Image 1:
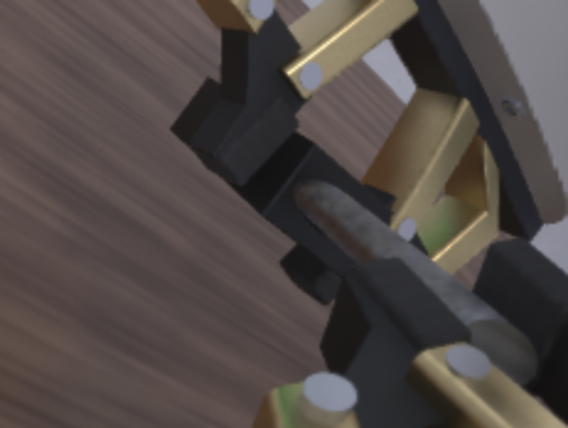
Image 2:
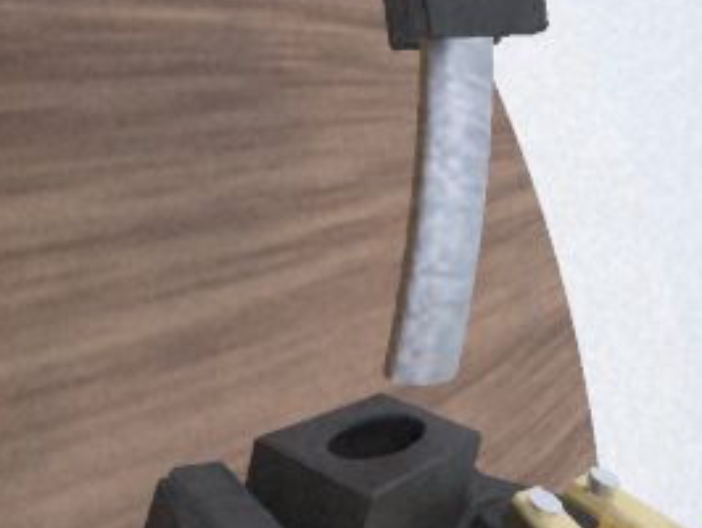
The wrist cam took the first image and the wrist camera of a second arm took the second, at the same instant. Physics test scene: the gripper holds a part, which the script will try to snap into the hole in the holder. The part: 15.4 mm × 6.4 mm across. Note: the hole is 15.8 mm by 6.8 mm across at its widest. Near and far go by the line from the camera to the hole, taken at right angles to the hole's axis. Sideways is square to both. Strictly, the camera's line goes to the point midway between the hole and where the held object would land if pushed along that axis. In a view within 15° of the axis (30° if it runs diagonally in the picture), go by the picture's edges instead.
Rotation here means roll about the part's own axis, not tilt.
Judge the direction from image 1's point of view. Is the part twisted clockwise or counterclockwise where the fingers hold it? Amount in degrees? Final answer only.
29° clockwise
